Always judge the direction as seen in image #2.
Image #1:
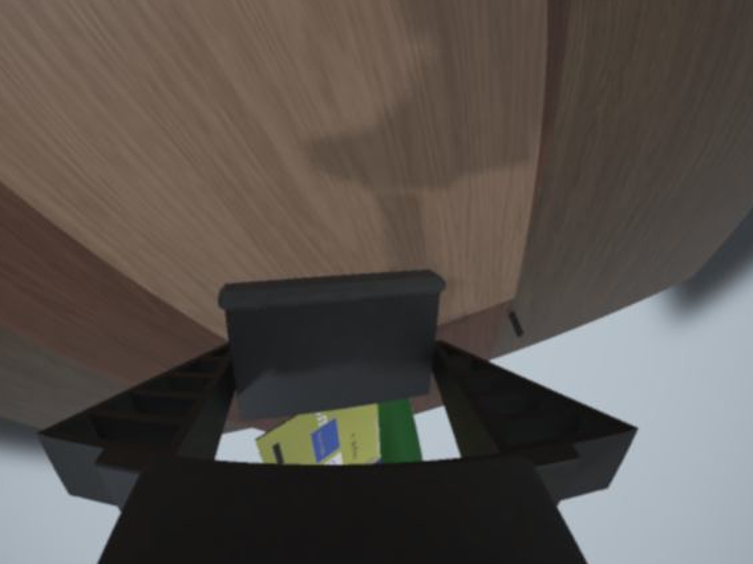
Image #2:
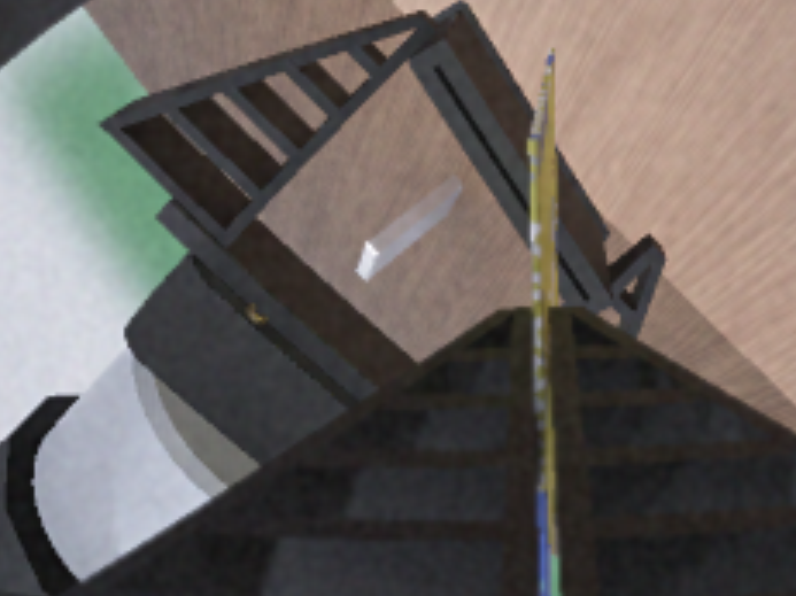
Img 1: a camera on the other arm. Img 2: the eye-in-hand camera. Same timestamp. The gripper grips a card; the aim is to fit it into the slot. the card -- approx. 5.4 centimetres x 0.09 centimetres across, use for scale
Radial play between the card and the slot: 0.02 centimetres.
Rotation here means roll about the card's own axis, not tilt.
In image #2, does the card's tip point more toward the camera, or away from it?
away

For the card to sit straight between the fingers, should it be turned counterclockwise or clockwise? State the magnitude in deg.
counterclockwise, 0.1°
